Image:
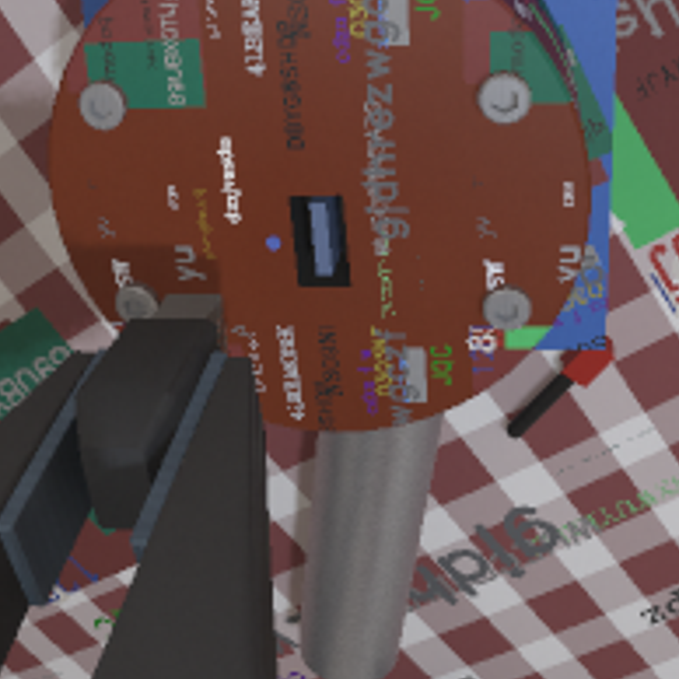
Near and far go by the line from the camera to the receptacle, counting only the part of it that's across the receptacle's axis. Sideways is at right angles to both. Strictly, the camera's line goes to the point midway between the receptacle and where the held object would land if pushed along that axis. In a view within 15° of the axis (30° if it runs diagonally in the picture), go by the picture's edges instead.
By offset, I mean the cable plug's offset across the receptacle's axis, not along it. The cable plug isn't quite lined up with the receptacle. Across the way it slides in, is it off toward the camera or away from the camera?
away
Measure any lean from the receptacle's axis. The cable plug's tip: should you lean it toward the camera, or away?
toward
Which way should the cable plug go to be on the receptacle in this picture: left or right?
right
